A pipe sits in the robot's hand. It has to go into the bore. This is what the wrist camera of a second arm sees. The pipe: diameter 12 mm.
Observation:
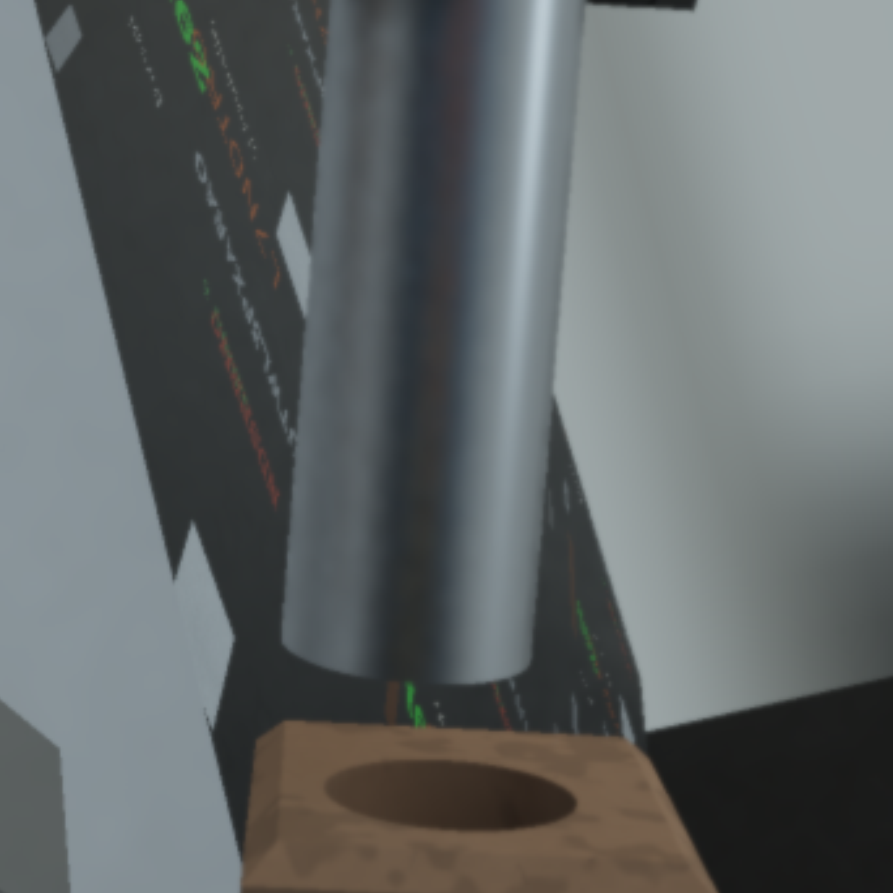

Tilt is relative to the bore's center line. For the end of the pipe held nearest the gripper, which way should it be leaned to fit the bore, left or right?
left
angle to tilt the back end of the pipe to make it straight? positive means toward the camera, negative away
-3°
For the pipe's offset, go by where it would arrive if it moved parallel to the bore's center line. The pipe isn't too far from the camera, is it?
No, it isn't.
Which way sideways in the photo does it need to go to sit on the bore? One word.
right
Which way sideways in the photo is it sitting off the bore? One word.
left
